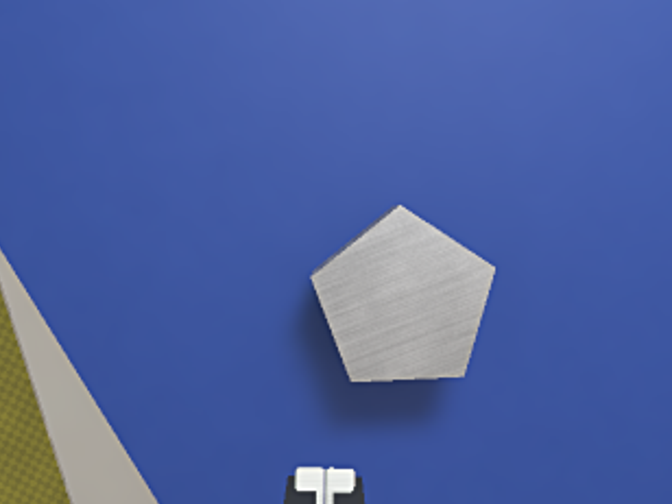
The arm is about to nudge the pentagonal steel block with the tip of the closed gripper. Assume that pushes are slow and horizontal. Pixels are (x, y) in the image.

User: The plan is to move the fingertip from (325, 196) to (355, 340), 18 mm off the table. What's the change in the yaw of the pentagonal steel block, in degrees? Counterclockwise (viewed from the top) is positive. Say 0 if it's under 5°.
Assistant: 51

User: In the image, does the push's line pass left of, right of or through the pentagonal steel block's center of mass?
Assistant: Left of it

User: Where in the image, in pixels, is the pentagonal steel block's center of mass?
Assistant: (399, 297)

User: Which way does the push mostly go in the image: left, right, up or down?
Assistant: down
